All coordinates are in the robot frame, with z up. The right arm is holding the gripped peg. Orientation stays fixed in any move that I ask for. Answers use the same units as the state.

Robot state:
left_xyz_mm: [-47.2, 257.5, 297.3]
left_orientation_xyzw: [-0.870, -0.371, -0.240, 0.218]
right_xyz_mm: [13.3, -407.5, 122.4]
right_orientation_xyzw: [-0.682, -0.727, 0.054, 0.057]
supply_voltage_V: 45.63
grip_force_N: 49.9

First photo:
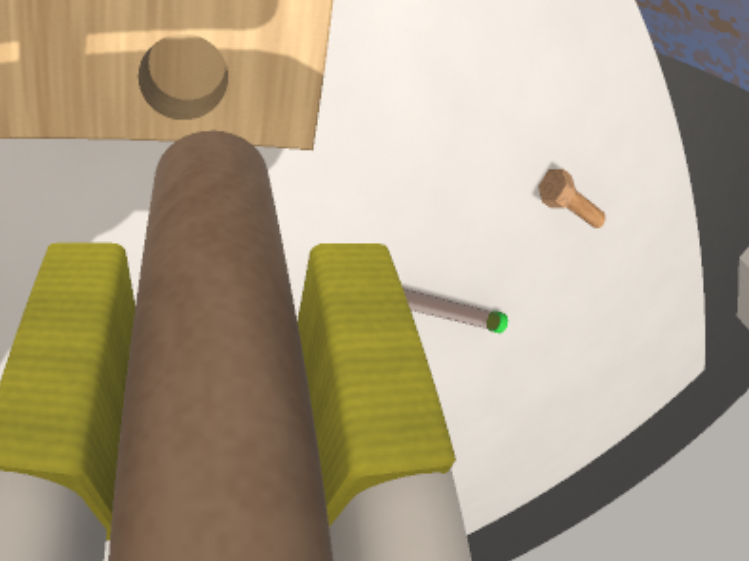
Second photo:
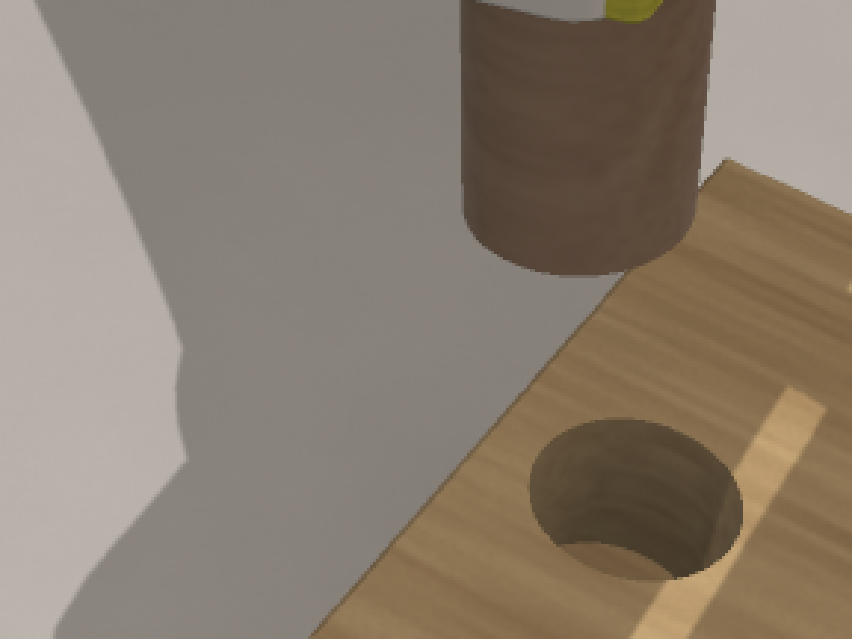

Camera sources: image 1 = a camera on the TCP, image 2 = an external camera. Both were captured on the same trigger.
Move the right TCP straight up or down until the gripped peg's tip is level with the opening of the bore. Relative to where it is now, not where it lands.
[0.0, 0.0, -36.4]

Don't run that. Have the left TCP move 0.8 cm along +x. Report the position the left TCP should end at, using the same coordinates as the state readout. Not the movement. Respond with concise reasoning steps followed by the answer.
Now at [-47.2, 257.5, 297.3]
Move by [8.0, 0.0, 0.0]
x: -47.2 + 8.0 = -39.2
y: 257.5 + 0.0 = 257.5
z: 297.3 + 0.0 = 297.3
Answer: [-39.2, 257.5, 297.3]
